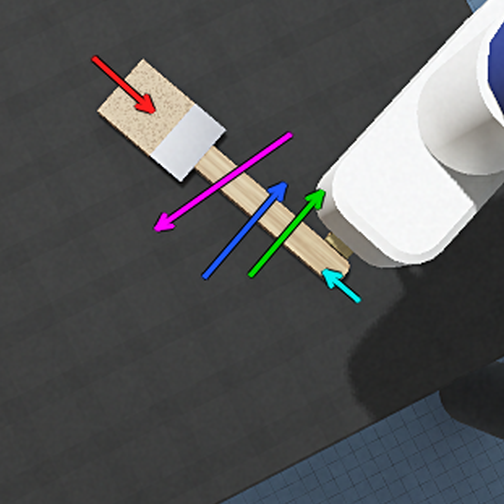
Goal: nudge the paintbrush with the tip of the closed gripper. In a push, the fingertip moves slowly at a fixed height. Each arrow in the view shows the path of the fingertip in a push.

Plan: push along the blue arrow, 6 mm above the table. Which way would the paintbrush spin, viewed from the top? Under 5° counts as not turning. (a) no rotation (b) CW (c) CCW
c
